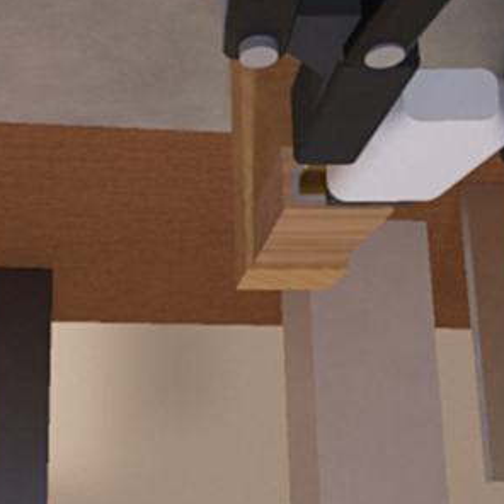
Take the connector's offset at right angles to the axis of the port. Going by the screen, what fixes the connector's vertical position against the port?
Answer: Bring it higher
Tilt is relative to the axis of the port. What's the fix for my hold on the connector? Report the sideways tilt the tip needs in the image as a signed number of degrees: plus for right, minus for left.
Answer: -3°
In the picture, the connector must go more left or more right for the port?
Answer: More left
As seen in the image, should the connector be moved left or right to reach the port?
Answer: Left
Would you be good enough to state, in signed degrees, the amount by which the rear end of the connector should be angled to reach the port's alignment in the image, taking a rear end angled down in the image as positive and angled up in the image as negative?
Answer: -4°
